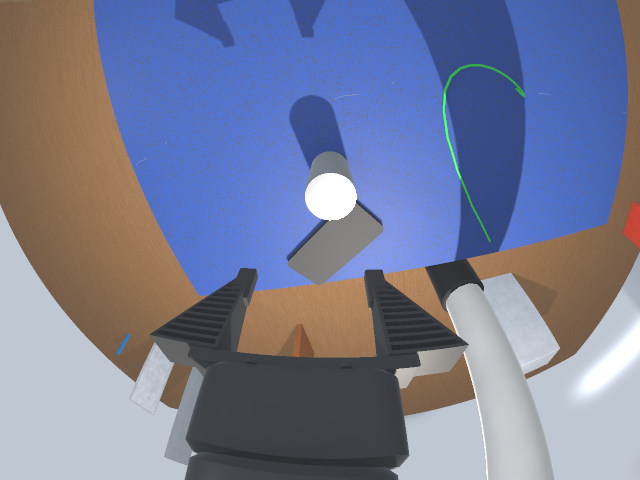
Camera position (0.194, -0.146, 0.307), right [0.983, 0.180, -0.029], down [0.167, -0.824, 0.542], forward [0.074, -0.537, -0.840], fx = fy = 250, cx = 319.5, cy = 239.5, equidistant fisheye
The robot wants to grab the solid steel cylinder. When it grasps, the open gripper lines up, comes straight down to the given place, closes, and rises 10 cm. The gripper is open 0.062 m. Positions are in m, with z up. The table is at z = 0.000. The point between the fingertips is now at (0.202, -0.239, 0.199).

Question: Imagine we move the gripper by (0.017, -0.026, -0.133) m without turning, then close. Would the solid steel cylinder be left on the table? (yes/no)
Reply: yes

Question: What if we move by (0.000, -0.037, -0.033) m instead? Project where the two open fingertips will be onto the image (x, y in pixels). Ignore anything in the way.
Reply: (265, 280) and (345, 281)

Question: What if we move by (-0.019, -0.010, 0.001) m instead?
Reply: (227, 280) and (327, 283)
